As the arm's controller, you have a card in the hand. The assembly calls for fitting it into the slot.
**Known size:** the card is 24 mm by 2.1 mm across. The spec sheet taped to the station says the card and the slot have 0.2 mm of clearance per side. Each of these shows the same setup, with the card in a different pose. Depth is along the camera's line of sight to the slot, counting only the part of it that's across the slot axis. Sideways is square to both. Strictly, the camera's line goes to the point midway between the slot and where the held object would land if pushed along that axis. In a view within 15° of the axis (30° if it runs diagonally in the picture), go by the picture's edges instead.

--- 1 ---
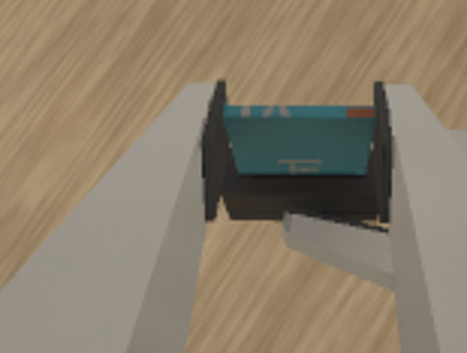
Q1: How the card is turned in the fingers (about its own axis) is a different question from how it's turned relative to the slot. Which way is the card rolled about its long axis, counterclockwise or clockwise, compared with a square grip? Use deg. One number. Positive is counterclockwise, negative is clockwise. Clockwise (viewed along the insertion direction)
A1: 0
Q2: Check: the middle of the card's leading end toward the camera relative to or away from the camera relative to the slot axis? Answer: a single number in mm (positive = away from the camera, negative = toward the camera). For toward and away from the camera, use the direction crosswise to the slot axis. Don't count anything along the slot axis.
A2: 0.0
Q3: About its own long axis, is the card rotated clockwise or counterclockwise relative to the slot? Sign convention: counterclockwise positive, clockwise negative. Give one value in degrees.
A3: 0
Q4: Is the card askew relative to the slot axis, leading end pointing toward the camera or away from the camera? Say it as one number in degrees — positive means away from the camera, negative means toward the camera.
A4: 0
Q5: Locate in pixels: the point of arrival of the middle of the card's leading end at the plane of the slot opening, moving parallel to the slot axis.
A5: [301, 171]

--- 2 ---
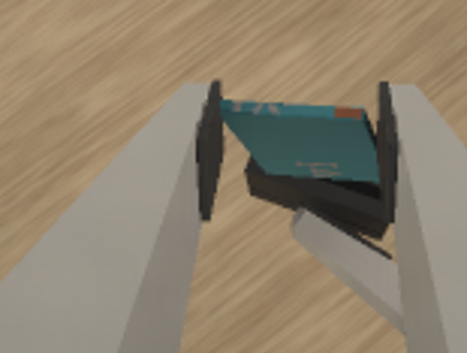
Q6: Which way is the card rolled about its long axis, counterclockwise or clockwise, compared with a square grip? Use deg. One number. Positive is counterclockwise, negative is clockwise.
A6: -8
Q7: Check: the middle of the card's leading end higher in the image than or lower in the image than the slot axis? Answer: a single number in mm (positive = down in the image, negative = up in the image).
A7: +2.4
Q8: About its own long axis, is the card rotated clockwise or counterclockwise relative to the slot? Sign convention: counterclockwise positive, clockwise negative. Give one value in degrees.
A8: +12
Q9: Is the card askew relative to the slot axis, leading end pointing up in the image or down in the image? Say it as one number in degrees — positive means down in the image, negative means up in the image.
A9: +4
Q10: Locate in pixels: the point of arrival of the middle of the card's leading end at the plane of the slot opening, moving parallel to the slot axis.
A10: [326, 186]

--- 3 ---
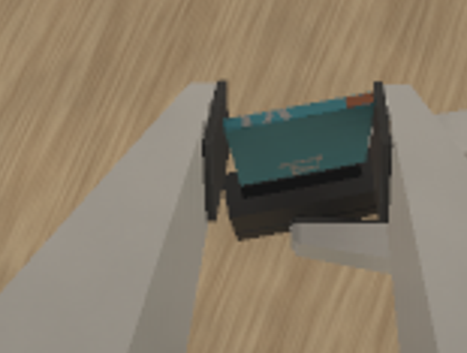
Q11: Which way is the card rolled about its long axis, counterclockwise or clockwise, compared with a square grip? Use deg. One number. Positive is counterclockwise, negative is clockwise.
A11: +12
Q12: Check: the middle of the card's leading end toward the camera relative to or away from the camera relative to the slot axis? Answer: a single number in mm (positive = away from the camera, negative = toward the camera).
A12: 0.0
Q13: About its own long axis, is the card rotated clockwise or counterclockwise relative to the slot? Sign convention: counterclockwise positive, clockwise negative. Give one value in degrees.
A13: 0
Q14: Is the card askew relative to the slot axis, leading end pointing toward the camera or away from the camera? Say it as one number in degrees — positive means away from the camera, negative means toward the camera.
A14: 0
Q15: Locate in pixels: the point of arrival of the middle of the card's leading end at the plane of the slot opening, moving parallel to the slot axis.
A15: [302, 181]

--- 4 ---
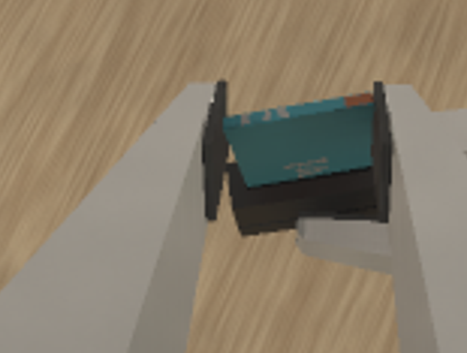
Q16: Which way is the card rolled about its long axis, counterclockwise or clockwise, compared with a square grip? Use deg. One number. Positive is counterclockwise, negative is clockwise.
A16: +10
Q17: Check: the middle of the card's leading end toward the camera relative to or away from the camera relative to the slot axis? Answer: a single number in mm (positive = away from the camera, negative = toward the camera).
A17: +0.2
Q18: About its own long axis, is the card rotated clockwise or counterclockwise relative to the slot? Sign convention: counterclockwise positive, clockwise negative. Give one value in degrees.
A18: 0
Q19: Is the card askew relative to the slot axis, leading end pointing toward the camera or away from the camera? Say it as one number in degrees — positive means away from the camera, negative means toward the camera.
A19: 0
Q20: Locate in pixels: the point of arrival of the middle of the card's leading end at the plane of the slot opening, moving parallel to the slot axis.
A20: [309, 173]

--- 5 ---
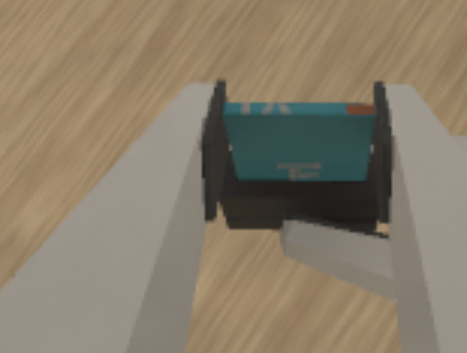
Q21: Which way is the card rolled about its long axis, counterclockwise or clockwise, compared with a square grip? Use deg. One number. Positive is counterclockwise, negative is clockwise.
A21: 0
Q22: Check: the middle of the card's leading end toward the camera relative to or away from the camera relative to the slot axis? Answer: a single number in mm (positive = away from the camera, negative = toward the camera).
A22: -0.1
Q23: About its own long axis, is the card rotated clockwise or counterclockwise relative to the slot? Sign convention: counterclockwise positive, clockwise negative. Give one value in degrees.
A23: 0
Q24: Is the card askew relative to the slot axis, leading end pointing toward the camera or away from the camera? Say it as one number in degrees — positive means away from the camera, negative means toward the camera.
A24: 0
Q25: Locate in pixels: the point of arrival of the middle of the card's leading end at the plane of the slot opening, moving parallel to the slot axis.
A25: [301, 175]

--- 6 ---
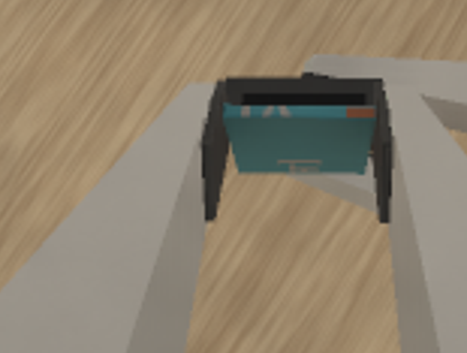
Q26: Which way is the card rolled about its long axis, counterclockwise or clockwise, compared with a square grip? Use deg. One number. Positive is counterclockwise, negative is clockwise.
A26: 0
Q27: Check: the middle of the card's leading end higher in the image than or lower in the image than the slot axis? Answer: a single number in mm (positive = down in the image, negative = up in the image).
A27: +14.6
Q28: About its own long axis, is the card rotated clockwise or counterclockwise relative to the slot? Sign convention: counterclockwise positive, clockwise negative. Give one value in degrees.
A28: -1
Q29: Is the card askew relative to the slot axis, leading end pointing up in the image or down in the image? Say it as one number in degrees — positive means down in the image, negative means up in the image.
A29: +4
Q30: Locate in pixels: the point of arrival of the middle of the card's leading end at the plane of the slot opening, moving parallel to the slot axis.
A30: [301, 171]

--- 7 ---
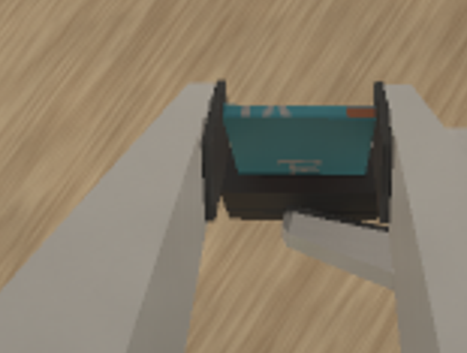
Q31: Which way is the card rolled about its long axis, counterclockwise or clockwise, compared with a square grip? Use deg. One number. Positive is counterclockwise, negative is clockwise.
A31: 0
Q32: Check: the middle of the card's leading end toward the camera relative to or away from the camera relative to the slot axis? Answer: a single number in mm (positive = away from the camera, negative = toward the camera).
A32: +0.1
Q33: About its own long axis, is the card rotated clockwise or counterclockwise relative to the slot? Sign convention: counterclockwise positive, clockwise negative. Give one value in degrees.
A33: 0
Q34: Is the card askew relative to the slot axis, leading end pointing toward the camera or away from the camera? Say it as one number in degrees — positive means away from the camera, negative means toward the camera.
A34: 0
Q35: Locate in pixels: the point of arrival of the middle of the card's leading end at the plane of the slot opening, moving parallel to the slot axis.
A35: [301, 169]

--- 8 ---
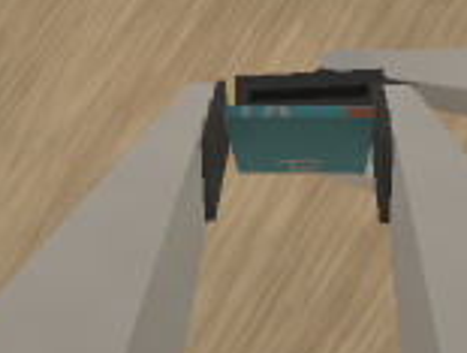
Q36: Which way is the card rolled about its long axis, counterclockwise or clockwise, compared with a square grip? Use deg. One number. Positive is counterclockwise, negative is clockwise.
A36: 0
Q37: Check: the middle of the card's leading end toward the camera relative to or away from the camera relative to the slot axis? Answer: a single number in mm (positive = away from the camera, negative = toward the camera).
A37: -16.1
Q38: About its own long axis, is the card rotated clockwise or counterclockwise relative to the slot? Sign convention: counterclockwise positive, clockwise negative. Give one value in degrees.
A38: 0
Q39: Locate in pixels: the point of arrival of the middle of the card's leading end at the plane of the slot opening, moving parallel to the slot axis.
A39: [310, 180]
